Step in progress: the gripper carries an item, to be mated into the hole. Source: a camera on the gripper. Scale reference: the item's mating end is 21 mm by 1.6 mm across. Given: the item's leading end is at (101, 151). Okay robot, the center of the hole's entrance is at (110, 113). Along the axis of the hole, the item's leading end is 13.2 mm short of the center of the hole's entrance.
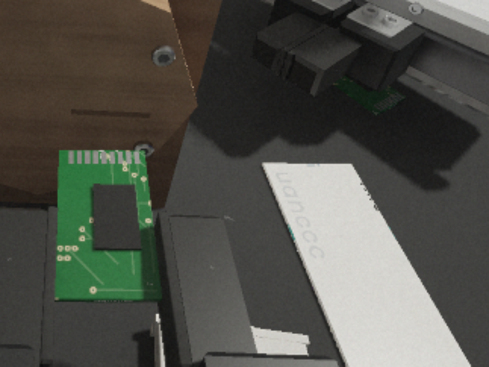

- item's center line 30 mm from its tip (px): (106, 277)
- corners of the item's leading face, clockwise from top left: (59, 149), (144, 150), (143, 153), (59, 153)
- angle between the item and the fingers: 4°
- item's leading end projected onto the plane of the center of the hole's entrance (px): (99, 112)

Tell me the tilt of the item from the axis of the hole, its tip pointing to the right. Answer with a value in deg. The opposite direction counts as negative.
0

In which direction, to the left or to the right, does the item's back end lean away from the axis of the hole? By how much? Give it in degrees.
0°

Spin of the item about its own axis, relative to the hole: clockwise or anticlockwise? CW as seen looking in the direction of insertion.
anticlockwise

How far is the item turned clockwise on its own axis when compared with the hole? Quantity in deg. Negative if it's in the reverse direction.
-4

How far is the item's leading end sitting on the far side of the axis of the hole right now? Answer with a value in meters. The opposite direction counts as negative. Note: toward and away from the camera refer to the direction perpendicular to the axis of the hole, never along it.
-0.001
